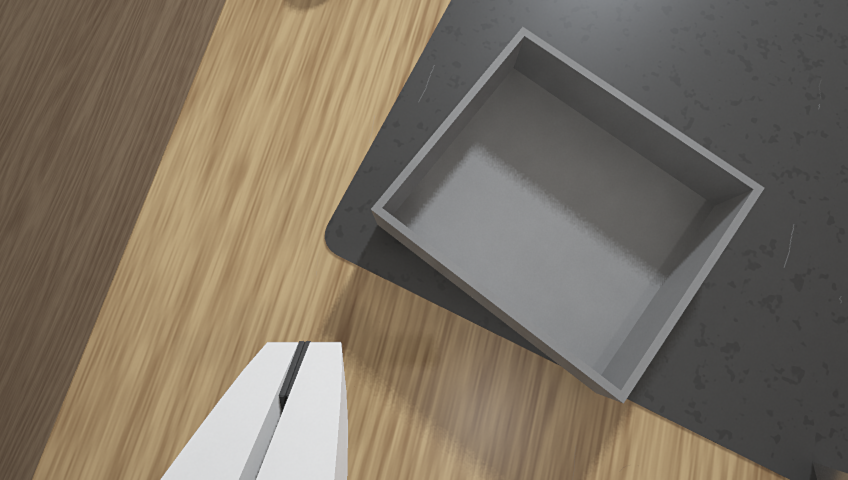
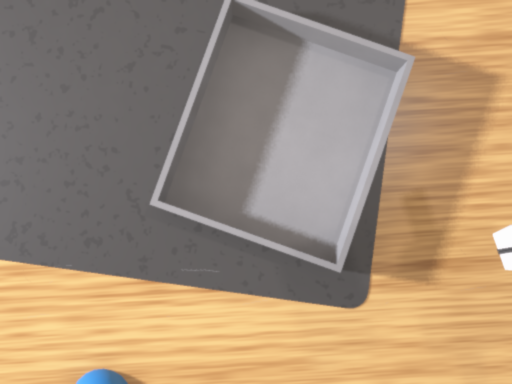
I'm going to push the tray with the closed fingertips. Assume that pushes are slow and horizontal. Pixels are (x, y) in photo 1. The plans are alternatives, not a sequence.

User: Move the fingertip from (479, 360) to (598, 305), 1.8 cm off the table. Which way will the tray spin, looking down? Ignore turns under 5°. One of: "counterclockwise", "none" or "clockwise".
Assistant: counterclockwise

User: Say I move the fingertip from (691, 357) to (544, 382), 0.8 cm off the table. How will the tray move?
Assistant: It slides, and turns clockwise by about 20° (seen from above).

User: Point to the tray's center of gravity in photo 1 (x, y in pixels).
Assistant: (555, 210)

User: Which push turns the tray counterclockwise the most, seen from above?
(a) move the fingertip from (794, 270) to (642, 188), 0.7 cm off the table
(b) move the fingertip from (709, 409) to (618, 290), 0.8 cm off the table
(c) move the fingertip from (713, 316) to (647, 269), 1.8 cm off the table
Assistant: (a)
